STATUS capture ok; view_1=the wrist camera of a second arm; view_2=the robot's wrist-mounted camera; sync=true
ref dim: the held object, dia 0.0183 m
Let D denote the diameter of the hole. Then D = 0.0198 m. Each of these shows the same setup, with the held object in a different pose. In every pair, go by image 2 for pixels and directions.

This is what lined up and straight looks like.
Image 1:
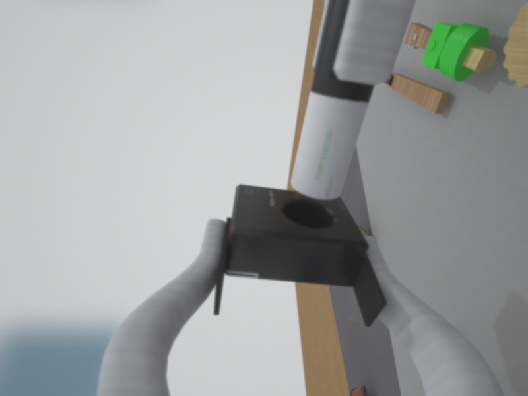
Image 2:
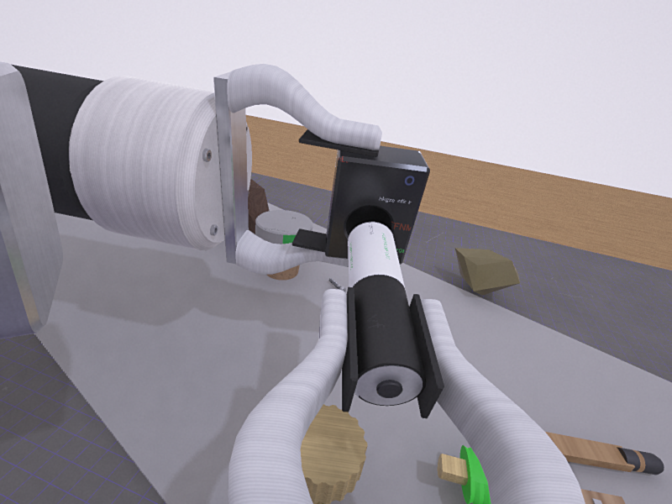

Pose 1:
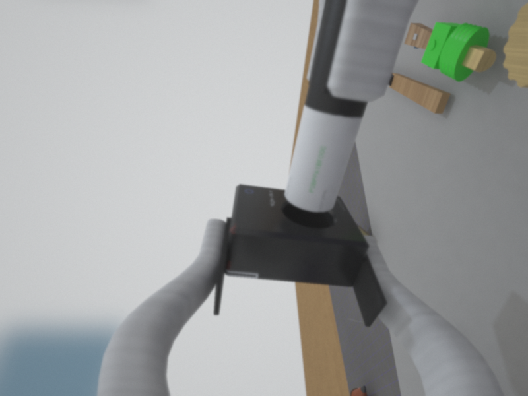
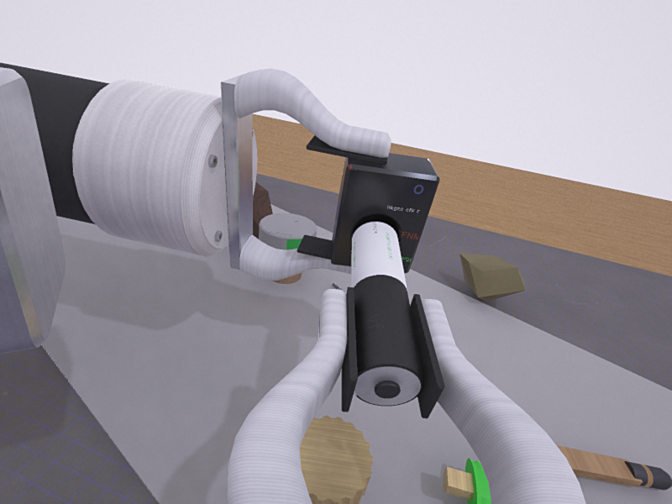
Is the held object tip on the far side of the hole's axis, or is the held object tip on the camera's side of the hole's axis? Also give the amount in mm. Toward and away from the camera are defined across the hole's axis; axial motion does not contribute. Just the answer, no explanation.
2 mm to the camera's side

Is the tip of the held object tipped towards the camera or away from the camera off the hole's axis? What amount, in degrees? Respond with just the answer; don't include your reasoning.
0°

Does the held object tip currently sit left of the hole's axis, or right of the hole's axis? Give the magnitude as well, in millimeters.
1 mm left

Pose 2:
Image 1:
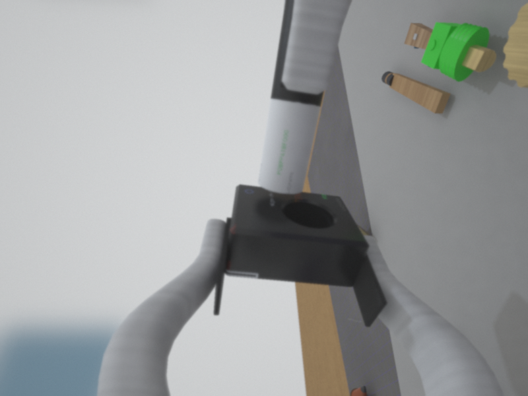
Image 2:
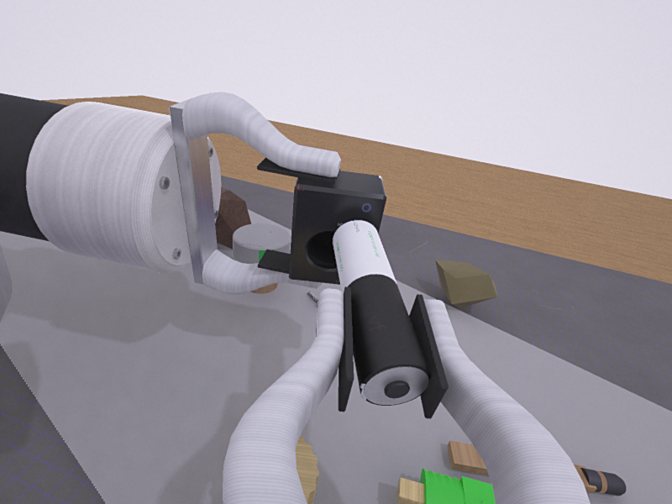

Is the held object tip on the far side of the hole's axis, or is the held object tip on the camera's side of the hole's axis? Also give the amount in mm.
10 mm to the camera's side

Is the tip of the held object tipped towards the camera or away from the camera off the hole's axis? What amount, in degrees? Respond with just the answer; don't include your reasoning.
1° towards

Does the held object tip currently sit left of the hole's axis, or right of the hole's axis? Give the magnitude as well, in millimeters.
11 mm right
